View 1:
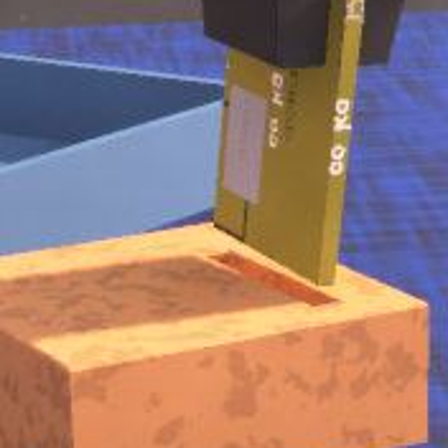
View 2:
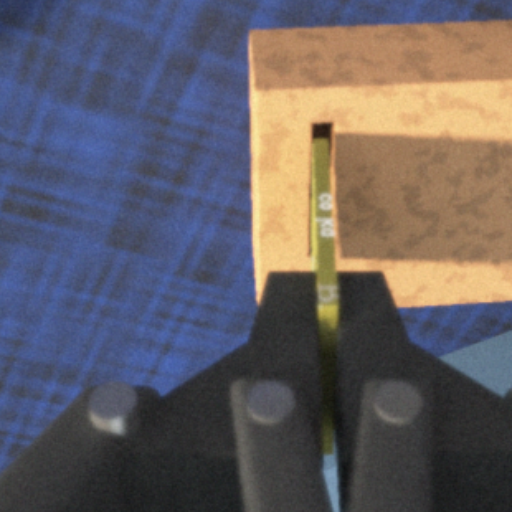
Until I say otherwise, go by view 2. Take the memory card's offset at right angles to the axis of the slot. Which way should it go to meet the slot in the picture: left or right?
Right
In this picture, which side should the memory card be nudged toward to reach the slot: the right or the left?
It should be nudged toward the right.
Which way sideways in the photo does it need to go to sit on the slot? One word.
right
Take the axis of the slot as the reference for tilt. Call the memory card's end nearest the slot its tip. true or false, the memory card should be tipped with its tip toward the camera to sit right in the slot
true
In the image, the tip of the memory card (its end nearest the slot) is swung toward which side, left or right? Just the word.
right
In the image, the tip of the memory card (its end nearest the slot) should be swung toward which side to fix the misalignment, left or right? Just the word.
left
